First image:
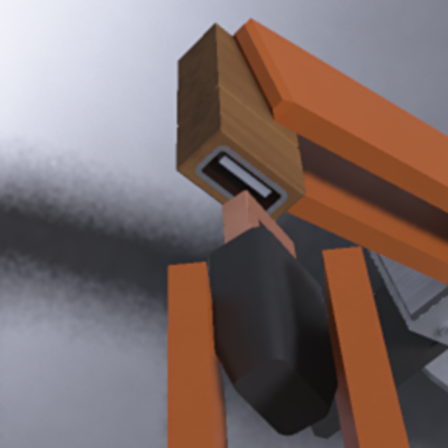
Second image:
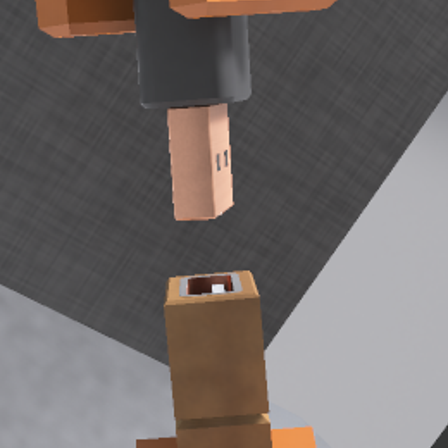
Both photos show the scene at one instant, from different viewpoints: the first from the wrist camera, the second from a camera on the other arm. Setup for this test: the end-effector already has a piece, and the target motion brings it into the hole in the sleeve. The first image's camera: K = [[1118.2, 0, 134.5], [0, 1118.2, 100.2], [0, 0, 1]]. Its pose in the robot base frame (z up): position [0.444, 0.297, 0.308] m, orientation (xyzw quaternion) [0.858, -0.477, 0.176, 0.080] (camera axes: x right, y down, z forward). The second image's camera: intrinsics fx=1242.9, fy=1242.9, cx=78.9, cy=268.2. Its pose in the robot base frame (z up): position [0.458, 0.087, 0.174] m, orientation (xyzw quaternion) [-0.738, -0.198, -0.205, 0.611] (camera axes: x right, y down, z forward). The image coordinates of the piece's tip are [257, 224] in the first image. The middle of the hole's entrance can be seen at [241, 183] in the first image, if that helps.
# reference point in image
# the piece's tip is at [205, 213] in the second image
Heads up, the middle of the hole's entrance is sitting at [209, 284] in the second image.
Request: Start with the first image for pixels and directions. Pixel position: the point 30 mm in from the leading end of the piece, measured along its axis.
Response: [277, 364]
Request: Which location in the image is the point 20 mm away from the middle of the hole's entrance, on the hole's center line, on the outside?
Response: [247, 264]
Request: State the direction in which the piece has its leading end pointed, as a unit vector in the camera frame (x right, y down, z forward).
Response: [0.02, -0.48, 0.88]
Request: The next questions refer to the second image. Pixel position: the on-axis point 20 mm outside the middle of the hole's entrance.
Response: [193, 107]
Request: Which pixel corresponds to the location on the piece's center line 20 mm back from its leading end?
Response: [193, 29]
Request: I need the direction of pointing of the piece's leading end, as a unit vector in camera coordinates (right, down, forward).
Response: [0.08, 0.99, 0.14]
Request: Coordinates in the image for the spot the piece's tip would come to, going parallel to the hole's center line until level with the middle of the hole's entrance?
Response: [211, 288]
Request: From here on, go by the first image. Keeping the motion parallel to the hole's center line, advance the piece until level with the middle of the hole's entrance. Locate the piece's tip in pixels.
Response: [254, 191]
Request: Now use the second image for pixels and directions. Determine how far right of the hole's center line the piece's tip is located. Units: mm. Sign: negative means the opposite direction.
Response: 0.2
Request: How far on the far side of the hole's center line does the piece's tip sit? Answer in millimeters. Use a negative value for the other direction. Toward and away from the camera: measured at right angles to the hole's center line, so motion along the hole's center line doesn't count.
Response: -2.6
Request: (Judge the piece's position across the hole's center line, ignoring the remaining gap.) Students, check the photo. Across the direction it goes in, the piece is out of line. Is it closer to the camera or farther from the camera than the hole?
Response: Closer
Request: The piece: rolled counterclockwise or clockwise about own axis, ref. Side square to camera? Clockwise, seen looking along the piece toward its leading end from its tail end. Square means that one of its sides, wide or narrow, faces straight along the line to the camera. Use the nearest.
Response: Clockwise
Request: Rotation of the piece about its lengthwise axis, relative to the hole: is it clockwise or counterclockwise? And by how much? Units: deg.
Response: Clockwise, 11 degrees
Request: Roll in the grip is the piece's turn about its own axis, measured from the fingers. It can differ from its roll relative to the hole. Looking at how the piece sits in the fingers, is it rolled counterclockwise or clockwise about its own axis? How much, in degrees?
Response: Counterclockwise, 31 degrees
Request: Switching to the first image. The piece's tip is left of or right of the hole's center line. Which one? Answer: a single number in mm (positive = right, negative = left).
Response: 1.9
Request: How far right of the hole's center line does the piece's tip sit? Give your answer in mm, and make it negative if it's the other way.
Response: 1.9
